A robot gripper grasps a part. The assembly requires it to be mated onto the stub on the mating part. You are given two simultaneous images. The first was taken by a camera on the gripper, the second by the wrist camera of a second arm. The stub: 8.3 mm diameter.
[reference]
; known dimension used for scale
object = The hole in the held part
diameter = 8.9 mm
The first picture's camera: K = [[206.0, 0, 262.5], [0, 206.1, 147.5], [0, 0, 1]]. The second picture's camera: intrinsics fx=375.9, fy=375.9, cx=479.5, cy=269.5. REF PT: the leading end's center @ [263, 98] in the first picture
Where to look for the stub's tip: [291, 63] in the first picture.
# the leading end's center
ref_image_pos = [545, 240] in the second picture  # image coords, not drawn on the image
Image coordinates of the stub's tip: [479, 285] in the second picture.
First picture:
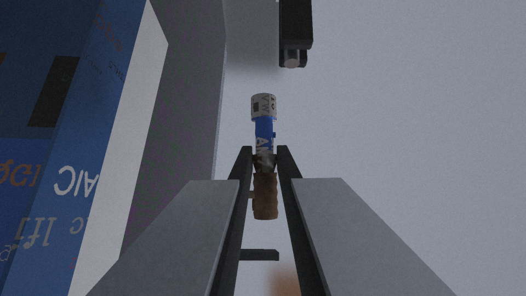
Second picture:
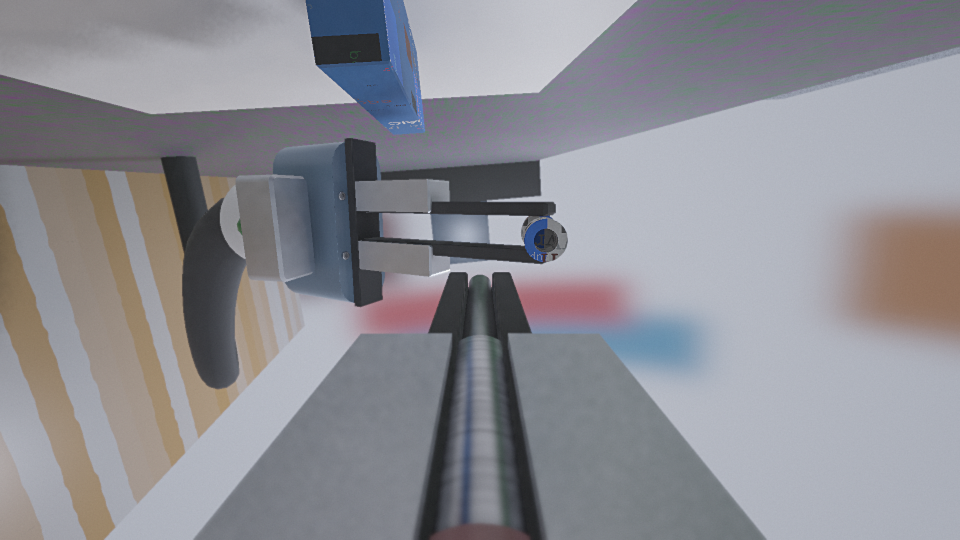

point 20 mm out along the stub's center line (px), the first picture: [292, 98]
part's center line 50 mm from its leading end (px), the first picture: [265, 176]
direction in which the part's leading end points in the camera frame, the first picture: [-0.02, -0.99, 0.15]
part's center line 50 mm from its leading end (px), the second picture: [538, 230]
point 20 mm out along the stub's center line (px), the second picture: [479, 273]
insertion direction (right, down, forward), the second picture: [0.00, 0.21, -0.98]
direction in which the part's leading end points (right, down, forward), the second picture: [-0.09, 0.18, -0.98]
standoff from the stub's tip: 7.4 mm
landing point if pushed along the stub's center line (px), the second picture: [549, 243]
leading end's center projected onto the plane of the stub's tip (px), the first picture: [263, 87]
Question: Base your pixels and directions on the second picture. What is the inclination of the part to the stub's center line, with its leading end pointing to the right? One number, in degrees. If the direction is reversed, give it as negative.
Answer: -5
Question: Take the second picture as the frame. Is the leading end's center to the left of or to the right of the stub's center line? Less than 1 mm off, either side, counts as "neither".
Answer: right
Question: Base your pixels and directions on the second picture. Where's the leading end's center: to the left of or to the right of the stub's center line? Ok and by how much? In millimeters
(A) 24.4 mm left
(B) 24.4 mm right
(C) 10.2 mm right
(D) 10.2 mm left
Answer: B
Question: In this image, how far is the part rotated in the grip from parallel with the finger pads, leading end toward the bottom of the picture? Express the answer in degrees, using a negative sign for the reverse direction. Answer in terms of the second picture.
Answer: 0
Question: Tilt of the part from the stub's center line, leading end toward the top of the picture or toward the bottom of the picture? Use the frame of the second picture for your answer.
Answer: up
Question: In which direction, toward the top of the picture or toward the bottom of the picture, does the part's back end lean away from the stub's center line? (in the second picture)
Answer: down
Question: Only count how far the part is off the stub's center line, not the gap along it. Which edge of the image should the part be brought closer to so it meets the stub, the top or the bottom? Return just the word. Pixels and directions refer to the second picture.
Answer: bottom
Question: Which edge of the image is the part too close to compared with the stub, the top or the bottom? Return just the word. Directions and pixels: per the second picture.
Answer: top
